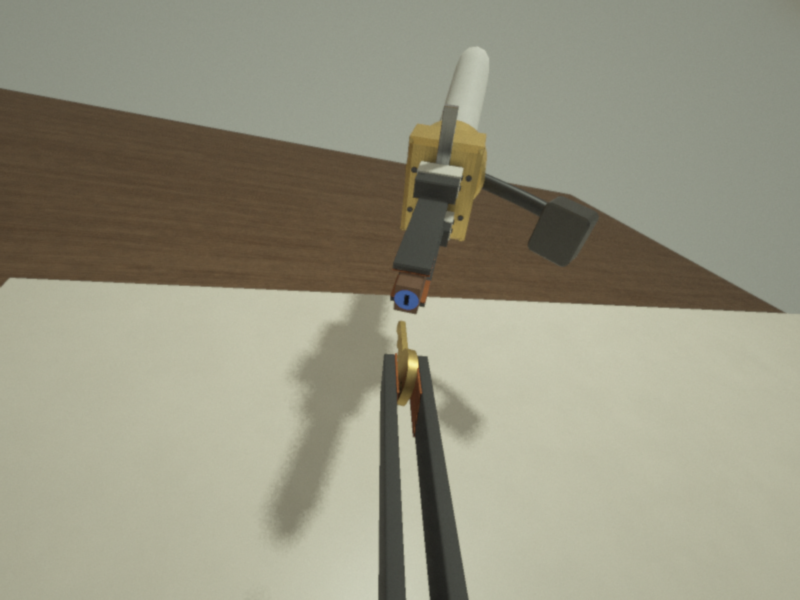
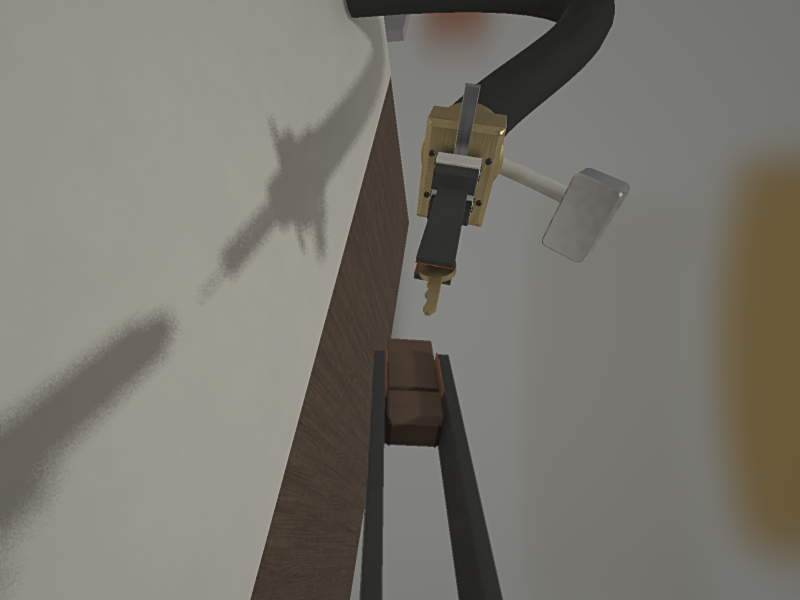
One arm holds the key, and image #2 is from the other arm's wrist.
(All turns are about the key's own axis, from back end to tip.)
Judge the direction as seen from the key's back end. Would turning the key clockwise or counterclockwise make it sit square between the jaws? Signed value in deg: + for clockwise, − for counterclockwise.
-12

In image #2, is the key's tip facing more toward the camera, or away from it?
toward

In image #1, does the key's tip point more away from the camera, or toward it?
away

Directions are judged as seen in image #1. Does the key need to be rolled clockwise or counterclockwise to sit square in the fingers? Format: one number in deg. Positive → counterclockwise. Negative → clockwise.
12
